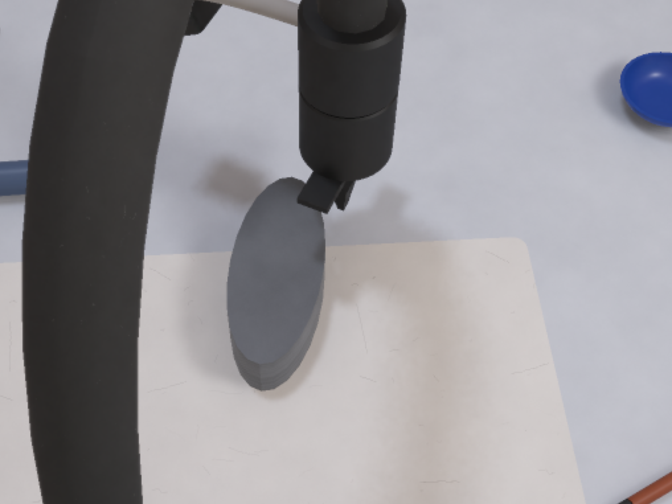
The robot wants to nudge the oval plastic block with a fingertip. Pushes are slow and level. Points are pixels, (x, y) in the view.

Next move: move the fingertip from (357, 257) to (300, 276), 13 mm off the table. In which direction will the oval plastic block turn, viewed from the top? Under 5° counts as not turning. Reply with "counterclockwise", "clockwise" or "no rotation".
no rotation
